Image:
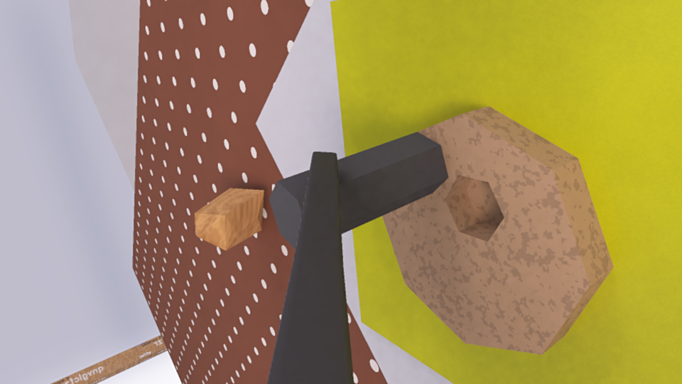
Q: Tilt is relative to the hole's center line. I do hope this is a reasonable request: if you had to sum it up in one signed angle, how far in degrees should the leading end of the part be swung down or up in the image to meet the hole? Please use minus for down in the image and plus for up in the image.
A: -1.6°
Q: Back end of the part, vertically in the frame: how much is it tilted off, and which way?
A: 1.6°, down
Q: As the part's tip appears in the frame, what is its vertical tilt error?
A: Tip tilted up
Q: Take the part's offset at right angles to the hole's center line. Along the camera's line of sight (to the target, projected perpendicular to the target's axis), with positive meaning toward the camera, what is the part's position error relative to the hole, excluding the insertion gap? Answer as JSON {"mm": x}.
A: {"mm": -13}
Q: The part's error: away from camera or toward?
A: Away from the camera.
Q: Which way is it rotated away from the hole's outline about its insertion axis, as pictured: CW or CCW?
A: CW
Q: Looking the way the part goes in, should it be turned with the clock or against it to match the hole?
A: Against it
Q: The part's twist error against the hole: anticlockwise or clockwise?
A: The twist error is clockwise.
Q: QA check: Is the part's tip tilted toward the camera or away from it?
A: The tip is tilted 3.0° toward the camera.
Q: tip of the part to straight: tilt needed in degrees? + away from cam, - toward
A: +3.0°
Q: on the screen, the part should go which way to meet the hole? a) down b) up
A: a
